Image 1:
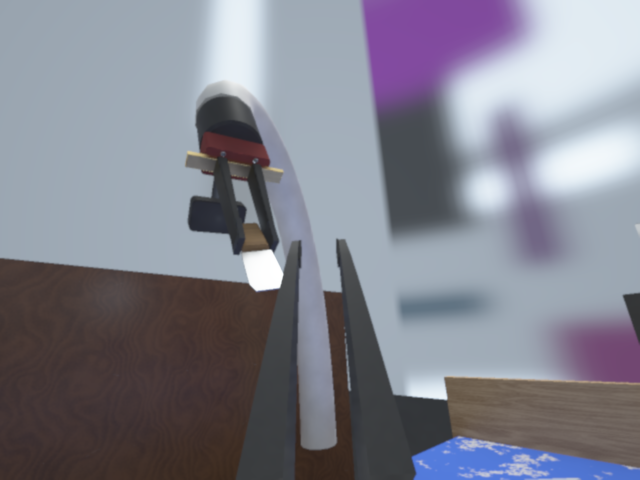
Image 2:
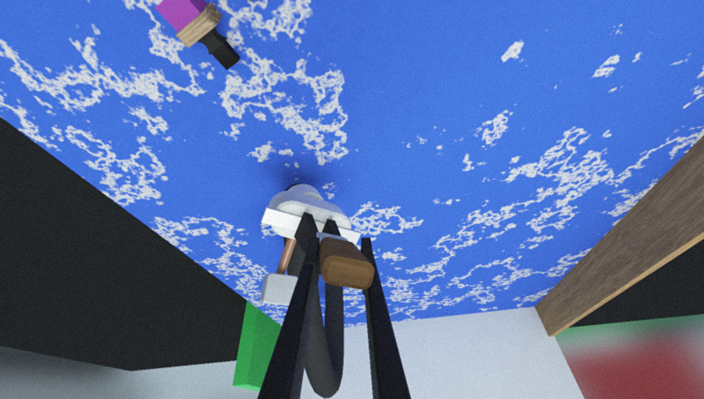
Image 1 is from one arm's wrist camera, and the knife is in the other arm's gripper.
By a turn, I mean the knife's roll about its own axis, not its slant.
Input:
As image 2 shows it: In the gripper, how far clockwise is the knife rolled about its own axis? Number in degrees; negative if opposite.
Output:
+13
